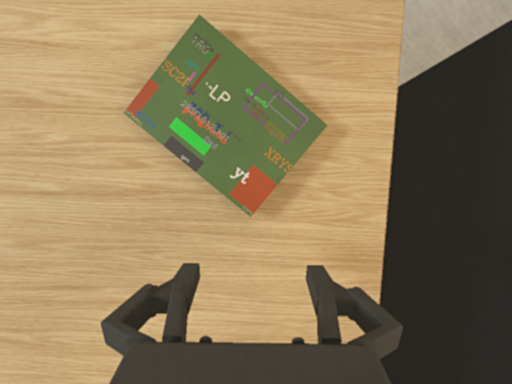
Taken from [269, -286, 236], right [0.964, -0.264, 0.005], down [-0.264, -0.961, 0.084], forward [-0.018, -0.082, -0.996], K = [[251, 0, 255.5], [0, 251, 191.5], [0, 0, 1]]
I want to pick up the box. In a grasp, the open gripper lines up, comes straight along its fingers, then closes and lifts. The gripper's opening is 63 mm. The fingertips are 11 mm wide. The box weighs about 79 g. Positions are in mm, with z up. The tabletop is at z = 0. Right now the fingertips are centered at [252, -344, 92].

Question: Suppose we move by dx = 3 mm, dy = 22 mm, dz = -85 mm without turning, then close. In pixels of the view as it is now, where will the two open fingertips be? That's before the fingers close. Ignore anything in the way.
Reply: [216, 211] and [284, 212]

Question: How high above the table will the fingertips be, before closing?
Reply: 7 mm

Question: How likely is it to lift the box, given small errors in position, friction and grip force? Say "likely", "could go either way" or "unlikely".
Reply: unlikely

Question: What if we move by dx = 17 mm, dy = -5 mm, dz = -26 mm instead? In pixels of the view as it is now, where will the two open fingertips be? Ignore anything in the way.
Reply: [233, 256] and [323, 258]

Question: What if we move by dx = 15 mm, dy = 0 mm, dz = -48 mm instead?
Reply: [232, 241] and [312, 242]

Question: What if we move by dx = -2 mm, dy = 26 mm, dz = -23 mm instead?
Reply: [194, 222] and [286, 224]

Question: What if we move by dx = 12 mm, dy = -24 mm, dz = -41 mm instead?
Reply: [236, 274] and [318, 276]
